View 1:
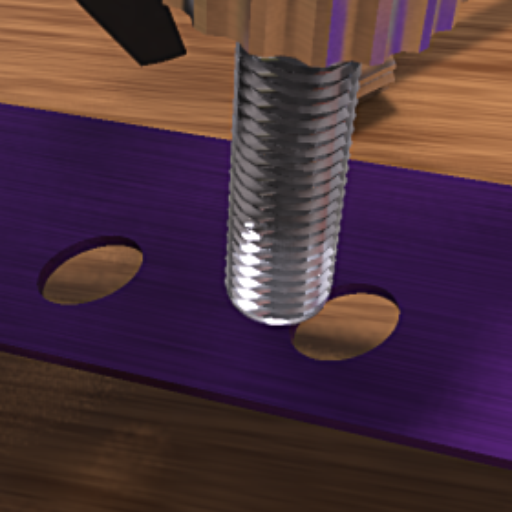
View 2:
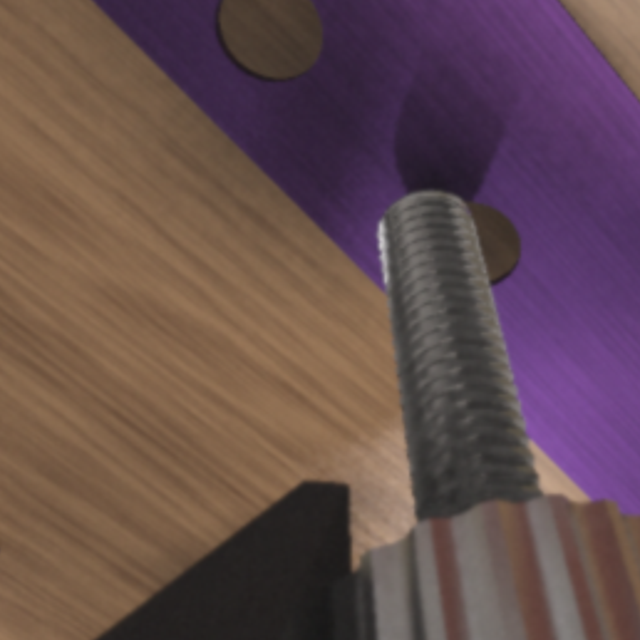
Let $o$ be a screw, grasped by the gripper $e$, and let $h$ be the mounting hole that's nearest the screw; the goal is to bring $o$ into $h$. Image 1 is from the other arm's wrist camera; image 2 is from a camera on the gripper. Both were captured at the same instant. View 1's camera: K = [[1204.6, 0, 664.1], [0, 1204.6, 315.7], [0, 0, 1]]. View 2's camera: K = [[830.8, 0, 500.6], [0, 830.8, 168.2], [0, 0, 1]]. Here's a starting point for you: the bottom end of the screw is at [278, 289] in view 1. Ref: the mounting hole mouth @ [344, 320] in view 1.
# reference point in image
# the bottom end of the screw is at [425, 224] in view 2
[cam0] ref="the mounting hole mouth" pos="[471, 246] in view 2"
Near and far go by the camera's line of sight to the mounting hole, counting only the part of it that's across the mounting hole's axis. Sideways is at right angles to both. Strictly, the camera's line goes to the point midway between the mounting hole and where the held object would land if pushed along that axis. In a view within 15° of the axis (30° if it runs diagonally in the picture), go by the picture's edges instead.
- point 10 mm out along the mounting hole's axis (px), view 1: [327, 274]
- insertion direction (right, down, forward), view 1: [0.07, 0.71, 0.70]
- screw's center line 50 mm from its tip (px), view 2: [478, 500]
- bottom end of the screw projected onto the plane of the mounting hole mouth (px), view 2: [430, 209]
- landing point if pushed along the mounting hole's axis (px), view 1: [288, 313]
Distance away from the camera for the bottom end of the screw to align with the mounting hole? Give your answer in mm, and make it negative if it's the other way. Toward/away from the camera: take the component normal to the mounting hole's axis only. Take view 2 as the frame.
5
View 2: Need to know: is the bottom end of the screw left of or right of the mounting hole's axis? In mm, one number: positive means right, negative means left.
-9
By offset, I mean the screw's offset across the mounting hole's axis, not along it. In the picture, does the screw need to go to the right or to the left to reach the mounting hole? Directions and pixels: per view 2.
It needs to go to the right.
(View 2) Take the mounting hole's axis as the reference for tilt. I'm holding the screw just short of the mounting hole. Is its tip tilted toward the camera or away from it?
Toward the camera.
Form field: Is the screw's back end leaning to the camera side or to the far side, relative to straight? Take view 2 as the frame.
The back end leans 10.4° to the far side.
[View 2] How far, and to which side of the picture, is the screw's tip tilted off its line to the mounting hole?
18.4° to the left
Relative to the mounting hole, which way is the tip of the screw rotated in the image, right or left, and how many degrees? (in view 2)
Left, 18.4 degrees
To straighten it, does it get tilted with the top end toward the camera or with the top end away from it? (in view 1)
Top away
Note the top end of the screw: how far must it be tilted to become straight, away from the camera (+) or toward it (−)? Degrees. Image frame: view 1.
13.0°
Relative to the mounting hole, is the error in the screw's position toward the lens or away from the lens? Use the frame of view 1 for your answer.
Away from the lens
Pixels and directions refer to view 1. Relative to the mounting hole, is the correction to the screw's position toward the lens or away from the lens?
Toward the lens
